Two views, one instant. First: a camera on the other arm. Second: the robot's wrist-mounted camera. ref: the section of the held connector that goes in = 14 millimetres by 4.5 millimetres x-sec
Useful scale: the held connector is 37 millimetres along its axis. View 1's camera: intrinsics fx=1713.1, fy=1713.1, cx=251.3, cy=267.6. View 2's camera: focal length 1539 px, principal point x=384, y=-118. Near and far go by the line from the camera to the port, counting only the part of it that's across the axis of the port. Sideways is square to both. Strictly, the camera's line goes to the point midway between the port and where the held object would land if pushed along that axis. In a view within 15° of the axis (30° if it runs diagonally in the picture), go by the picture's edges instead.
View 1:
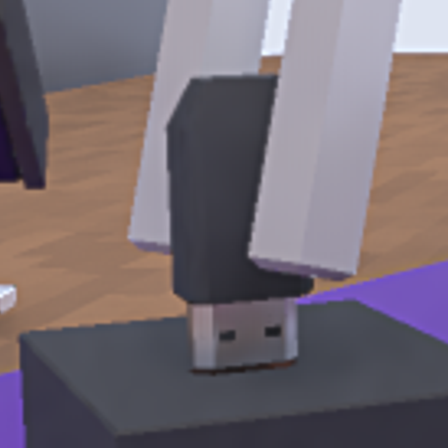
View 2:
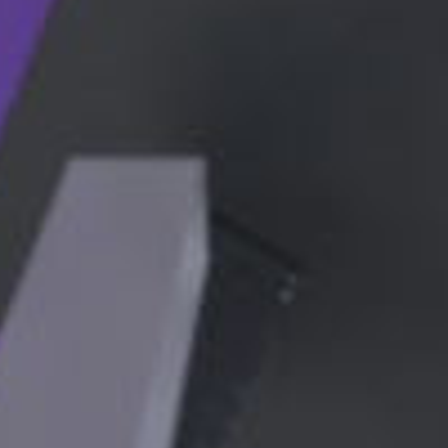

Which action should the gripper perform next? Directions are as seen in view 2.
It's lined up and straight, so slide it straight in.
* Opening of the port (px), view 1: x=245, y=367
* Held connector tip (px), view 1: x=245, y=362
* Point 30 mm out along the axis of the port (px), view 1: x=236, y=137
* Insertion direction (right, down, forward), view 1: [0.03, 0.98, 0.17]
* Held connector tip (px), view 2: x=222, y=248
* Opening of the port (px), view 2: x=224, y=244
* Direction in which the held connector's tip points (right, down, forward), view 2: [0.27, -0.30, 0.91]
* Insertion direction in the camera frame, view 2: [0.28, -0.30, 0.91]
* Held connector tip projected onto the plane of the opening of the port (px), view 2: x=225, y=244
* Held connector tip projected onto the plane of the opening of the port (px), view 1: x=245, y=367
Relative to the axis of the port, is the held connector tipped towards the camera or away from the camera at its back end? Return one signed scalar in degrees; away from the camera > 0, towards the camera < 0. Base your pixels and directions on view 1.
0
